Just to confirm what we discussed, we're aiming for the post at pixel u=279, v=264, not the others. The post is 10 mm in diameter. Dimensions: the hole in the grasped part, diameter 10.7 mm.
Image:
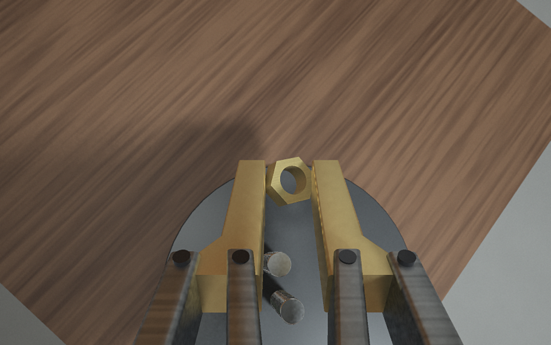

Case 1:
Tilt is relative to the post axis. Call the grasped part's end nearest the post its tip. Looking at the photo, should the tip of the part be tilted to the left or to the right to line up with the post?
To the right.

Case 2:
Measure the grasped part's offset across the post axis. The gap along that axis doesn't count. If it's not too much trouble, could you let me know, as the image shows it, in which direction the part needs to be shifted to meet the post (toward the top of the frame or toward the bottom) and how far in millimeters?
Toward the bottom of the frame, 30 mm
